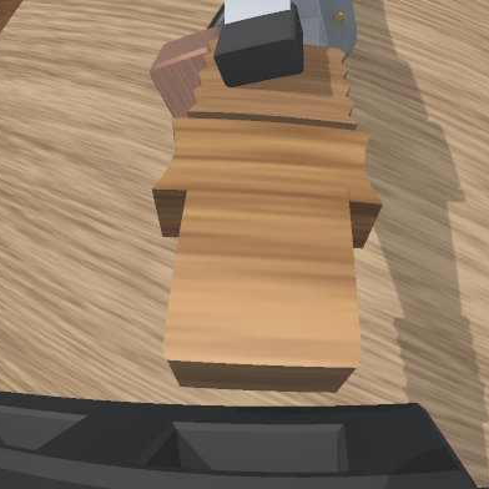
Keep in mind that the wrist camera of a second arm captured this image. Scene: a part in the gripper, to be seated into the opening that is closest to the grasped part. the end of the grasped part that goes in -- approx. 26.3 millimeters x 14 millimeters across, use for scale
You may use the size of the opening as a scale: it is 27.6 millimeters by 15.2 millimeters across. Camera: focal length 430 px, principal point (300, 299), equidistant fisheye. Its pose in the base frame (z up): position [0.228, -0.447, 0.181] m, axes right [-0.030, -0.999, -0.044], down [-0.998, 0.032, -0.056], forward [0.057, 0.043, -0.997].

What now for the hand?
Tilt the part's tail end 4.5° to the left and 31.4° toward the viewer, pivoting on its tip. Roll it 11.2° clockwise, as seen from its tail end. Shift the part 3 mm to the left. Then push it straight in.
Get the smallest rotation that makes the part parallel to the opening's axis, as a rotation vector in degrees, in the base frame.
[0, -32, -1]
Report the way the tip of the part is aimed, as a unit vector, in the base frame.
[-0.92, 0.00, 0.40]
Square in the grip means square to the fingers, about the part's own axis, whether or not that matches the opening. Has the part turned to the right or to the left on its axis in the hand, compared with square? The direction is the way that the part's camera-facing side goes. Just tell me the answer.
right
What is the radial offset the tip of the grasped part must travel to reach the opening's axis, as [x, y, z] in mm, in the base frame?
[0.0, 2.6, 0.4]
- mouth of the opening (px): (246, 444)
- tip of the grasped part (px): (260, 379)
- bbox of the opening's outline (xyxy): [141, 423, 340, 468]
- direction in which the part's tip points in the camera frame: [0.01, 0.89, -0.45]
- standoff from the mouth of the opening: 10 mm
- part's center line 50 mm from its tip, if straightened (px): (253, 44)
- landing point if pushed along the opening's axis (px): (263, 444)
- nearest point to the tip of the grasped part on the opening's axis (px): (242, 379)
